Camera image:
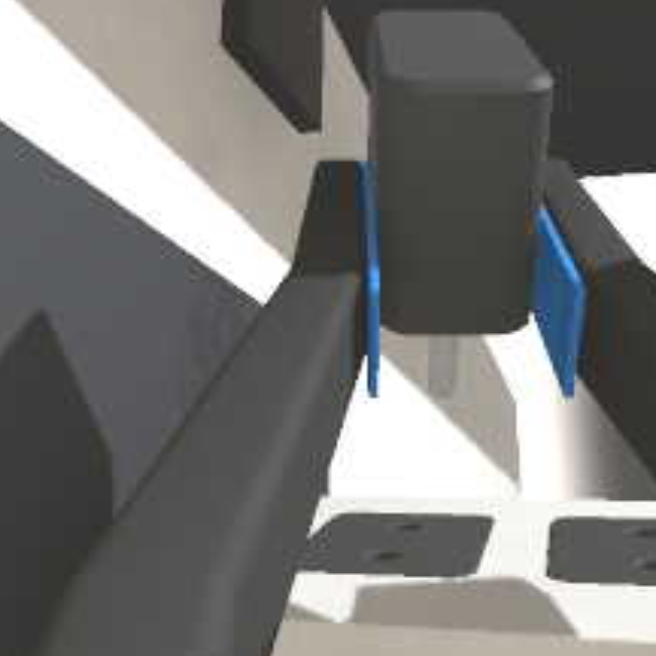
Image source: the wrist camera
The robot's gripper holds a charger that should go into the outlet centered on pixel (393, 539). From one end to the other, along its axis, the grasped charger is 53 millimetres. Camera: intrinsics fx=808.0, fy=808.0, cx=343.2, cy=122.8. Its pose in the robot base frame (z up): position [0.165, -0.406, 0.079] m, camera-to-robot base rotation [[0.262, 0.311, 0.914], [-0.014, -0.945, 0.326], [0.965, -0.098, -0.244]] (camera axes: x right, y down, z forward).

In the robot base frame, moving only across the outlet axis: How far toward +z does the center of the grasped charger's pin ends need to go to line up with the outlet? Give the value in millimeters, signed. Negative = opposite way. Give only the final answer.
-10.8

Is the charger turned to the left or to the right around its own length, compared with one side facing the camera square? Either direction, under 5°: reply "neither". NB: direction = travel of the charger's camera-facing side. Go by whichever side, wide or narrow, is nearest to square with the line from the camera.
right

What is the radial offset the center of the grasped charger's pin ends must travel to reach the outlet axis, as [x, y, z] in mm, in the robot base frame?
[10.3, 0.9, -10.8]

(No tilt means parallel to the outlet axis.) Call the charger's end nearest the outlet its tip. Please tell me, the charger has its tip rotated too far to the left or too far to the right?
Too far to the left.

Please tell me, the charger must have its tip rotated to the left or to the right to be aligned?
To the right.

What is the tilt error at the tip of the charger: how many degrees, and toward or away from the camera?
35° away from the camera

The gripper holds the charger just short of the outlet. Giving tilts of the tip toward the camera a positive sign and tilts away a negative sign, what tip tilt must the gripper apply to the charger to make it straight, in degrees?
+35°

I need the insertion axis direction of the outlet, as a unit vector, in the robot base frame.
[0.09, -1.00, 0.00]

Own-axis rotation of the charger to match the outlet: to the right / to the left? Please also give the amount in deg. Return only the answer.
left, 14°

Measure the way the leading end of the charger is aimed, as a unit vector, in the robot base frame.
[0.62, -0.77, -0.18]

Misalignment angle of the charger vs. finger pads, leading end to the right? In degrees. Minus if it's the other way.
0

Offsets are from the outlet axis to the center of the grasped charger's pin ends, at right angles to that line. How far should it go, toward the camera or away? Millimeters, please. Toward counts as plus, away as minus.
-12.2 mm

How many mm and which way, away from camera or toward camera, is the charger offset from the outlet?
12.2 mm toward the camera.

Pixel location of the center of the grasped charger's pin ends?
(435, 352)

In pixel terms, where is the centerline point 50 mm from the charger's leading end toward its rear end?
(449, 62)

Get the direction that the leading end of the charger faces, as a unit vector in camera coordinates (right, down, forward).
[0.00, 0.93, 0.36]

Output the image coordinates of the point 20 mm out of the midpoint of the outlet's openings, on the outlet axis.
(387, 416)

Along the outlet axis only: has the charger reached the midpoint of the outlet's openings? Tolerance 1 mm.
no

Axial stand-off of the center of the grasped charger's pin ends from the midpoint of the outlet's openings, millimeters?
31.2 mm

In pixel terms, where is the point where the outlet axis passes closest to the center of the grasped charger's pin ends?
(384, 351)

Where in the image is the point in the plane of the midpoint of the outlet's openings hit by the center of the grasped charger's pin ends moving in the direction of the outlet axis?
(448, 559)
